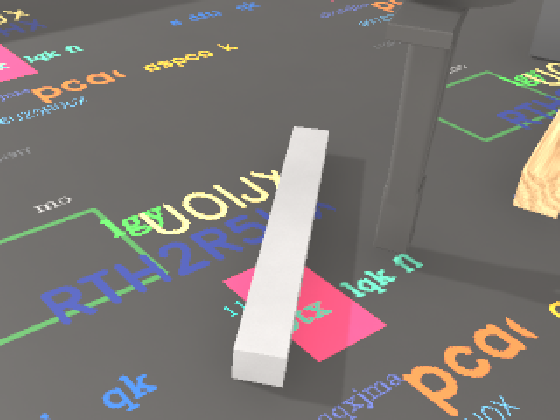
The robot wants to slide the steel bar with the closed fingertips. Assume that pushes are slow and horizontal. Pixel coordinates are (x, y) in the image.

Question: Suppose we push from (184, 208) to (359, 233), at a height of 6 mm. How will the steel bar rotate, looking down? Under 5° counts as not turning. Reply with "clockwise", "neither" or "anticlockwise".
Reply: clockwise
